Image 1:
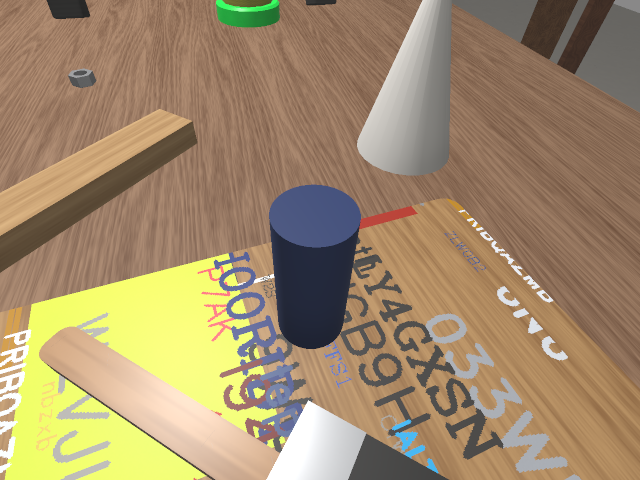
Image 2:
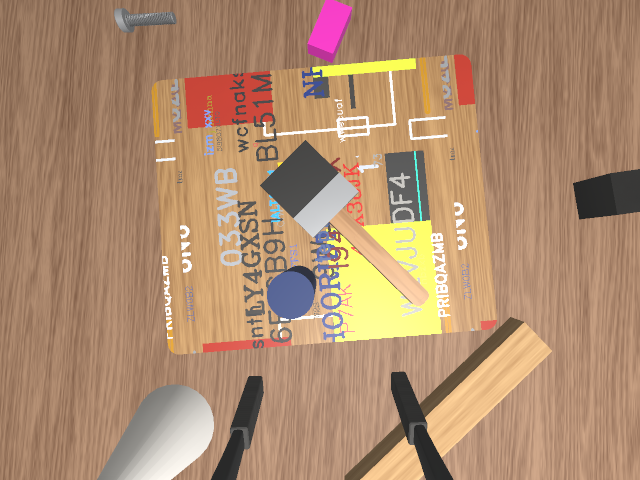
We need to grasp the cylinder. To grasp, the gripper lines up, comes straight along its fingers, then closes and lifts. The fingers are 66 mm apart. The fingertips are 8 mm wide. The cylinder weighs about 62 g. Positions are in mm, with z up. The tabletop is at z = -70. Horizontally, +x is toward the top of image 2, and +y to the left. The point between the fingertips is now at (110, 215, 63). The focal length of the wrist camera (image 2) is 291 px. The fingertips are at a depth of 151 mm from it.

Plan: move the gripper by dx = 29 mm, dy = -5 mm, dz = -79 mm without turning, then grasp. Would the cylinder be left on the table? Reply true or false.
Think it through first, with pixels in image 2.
Open fingertips: (290, 301) and (373, 298)
Their height above the table: 54 mm
Way in: a finger hits the cylinder at (286, 318).
Answer: true
